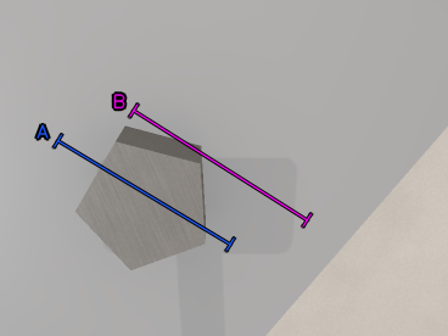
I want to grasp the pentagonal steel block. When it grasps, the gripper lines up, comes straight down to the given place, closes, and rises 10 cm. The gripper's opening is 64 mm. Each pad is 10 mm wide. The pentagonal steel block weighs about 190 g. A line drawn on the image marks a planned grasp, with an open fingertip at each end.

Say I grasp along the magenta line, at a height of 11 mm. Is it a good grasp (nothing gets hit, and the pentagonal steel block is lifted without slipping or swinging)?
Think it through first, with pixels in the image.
Open fingertips: [133, 110] and [307, 220]
Way in: clear.
The fingers overlap it by 11 mm from their tips.
They only catch its edge, so the first finger pushes it aside.
Answer: No
